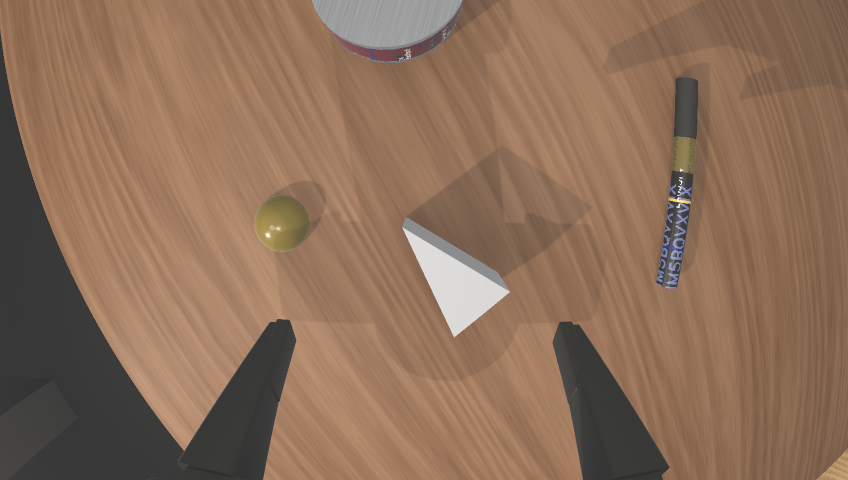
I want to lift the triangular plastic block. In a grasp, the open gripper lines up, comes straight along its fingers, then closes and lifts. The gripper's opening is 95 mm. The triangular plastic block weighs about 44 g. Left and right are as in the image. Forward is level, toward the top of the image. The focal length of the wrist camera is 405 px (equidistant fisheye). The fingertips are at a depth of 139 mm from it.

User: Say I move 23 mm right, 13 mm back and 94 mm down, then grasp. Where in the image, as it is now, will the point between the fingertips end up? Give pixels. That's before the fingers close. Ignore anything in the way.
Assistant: (464, 287)

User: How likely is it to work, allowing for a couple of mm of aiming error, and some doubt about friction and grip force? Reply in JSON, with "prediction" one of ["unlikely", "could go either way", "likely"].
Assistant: {"prediction": "could go either way"}

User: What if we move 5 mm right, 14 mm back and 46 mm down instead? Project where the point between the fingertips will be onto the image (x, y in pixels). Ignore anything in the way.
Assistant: (434, 321)

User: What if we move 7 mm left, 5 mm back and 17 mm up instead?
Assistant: (403, 369)

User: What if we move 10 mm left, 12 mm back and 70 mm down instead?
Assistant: (406, 299)

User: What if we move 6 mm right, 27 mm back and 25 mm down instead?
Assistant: (438, 366)
